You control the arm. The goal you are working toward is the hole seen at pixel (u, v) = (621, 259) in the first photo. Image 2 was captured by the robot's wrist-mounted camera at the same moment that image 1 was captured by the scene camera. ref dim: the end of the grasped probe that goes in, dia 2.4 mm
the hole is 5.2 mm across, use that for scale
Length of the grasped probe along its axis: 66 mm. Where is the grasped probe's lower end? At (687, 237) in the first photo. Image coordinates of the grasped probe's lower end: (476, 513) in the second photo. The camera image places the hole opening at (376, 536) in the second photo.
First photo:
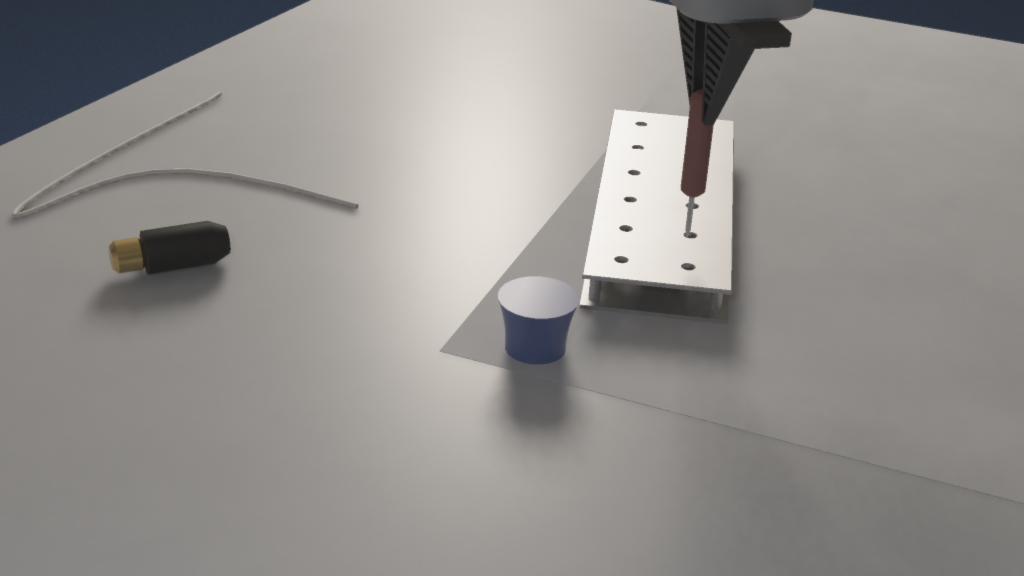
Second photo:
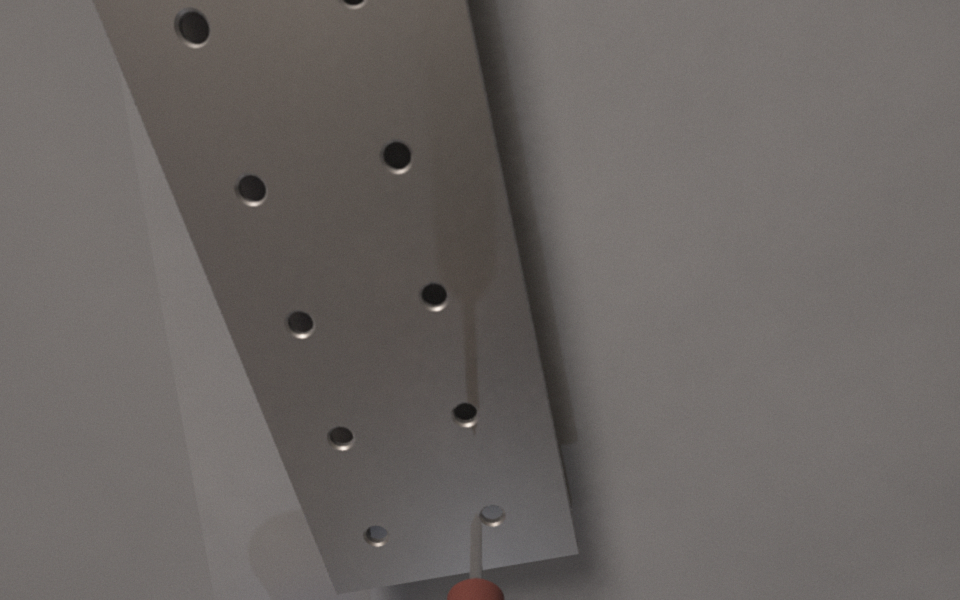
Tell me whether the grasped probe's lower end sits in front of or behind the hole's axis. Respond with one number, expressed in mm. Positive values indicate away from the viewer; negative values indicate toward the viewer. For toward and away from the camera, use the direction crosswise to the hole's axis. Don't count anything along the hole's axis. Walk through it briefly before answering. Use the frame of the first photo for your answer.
The first photo: tip at (687, 237), hole at (621, 259)
The second photo: tip at (476, 513), hole at (376, 536)
Let g be the gap along the axis, d the offset away from the first photo's camera, and s the offset to the right in the first photo
s ≈ 26.5 mm
In the first photo it looks 12.0 mm out along the axis: 0.87 g + 0.49 d - 0.01 s = 12.0
In the second photo it looks -7.9 mm out along the axis: 0.69 g - 0.65 d - 0.31 s = -7.9
Solving: g = 9.0 mm, d = 9.1 mm
Answer: 9.1
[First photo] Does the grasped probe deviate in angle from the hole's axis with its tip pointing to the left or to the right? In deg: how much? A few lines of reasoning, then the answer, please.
Tip at (687, 237)
50 mm back along its center line: (700, 129)
If it were straight, that would be at (700, 129)
The difference has a component of 0.0 px to the right
At about 2.48 px/mm, that's 0.0 / 2.48 = 0.0 mm
Its rear end leans asin(0.0 / 50) = 0° that way
Answer: 0°
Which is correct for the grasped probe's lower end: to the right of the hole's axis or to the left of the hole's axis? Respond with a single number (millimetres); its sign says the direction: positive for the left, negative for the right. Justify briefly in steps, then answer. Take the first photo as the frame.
Tip at (687, 237), hole at (621, 259)
Gap along the axis ≈ 9.1 mm
Pushed straight in, it lands at (684, 255)
Its miss has a component of 62.7 px to the right
Scale that way ≈ 2.37 px/mm
Offset = 62.7 / 2.37 = 26.5 mm
Answer: -26.5
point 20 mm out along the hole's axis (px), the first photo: (625, 217)
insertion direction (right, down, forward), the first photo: [-0.05, 0.86, 0.51]
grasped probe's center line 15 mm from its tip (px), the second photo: (476, 567)
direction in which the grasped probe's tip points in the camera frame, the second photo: [0.00, -0.37, 0.93]
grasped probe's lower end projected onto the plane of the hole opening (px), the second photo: (476, 486)
